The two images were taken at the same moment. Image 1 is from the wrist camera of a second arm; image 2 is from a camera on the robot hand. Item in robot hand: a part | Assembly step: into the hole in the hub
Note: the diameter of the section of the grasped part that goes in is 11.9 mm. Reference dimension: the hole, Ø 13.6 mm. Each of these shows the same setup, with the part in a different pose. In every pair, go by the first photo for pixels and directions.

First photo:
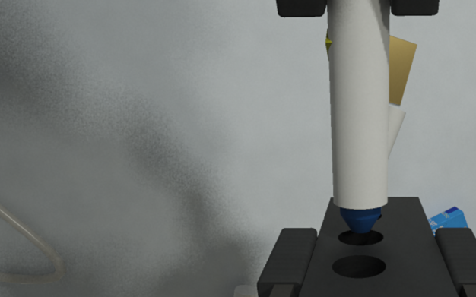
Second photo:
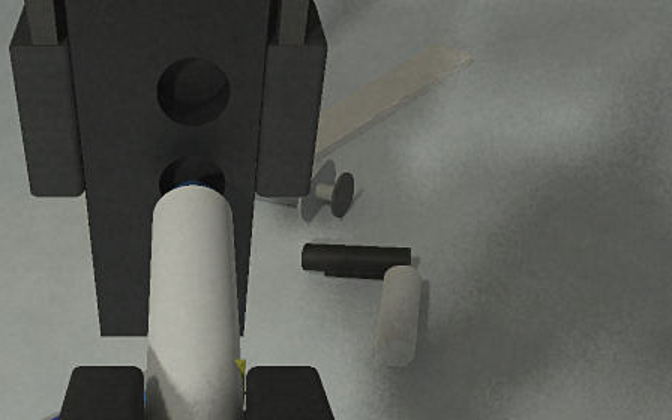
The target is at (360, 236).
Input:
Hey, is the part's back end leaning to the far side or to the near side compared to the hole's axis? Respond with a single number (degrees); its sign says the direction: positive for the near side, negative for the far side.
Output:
0
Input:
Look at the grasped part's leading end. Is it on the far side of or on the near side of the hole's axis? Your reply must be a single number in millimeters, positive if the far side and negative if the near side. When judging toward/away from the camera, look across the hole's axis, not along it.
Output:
0

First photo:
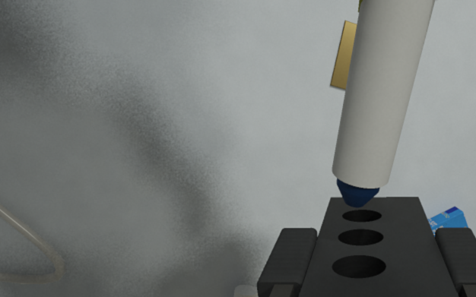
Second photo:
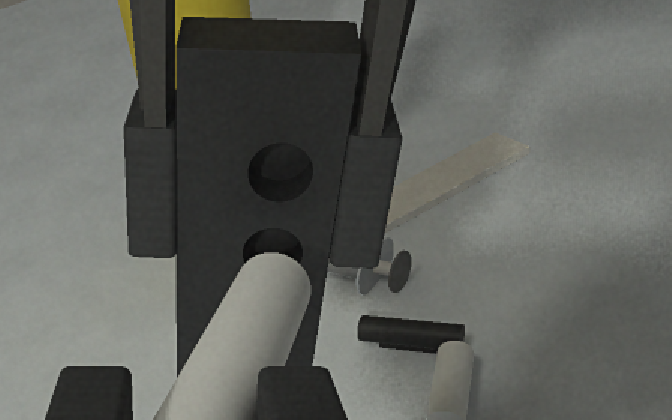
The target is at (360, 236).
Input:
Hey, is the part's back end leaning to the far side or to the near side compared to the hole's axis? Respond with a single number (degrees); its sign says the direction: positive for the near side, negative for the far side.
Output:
13
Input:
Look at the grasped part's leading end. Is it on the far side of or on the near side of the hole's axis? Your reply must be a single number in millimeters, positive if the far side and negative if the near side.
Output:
-4

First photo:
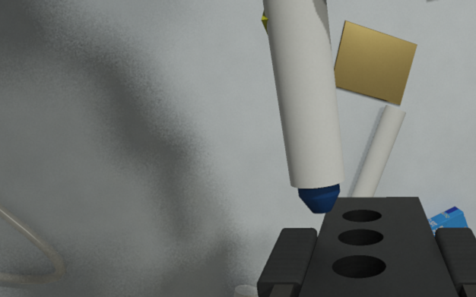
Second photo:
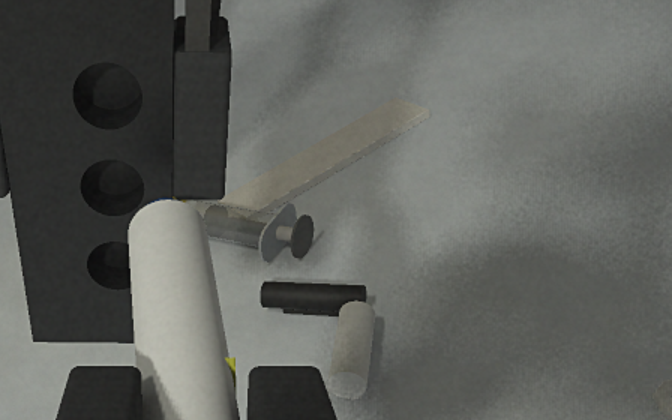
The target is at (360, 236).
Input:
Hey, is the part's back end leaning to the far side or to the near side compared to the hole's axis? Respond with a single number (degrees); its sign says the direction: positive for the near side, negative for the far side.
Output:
-1

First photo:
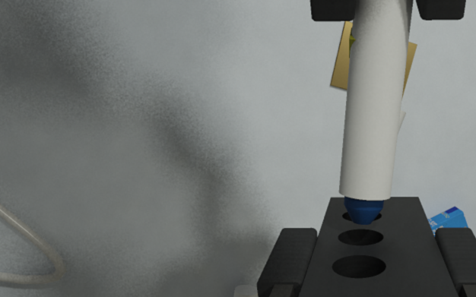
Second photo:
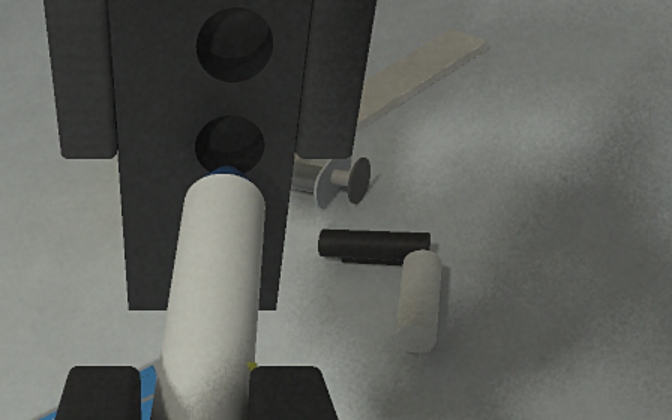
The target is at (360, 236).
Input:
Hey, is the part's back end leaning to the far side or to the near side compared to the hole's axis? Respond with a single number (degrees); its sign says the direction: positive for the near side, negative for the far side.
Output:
-3
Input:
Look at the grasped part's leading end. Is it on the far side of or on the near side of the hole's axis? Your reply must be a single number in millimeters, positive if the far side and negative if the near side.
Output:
5

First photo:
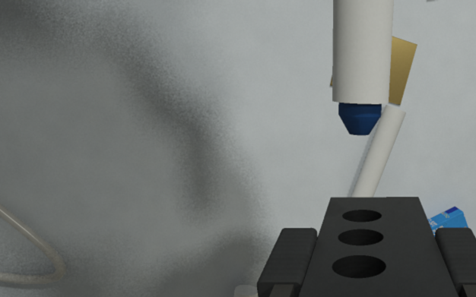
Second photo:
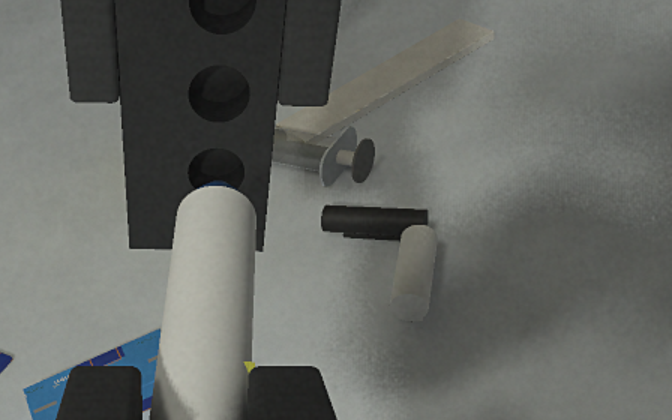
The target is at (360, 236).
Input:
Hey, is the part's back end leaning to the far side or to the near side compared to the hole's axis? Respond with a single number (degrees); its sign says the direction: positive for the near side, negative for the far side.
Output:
0
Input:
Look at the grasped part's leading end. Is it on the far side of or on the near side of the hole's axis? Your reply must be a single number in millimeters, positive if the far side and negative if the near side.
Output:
5

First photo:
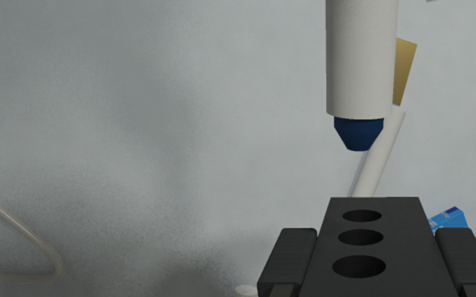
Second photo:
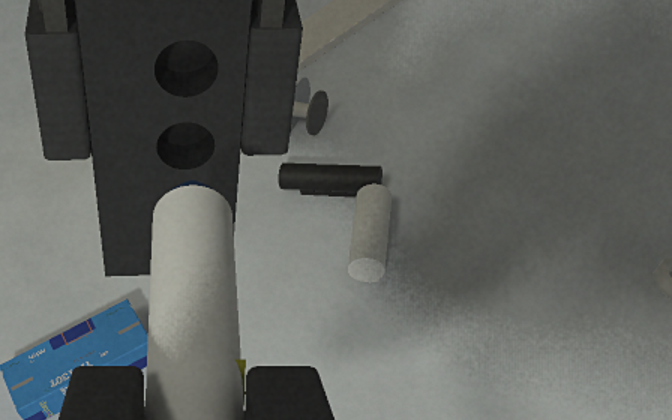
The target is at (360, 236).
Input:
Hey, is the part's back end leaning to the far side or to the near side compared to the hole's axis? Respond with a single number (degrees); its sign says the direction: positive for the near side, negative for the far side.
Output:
7
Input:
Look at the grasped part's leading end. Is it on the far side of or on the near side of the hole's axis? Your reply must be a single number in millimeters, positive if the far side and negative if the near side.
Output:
-12
